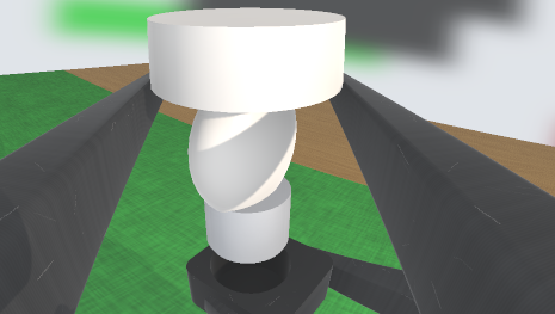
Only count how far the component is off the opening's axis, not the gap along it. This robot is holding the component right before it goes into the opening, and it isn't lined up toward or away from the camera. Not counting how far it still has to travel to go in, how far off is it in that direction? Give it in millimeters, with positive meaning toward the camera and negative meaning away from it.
-2.6 mm
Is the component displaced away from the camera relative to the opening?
Yes
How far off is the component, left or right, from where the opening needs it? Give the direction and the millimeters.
1.0 mm left
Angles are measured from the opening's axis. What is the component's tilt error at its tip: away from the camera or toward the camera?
The tip is off by 4.8° toward the camera.
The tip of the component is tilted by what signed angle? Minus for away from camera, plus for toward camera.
+4.8°
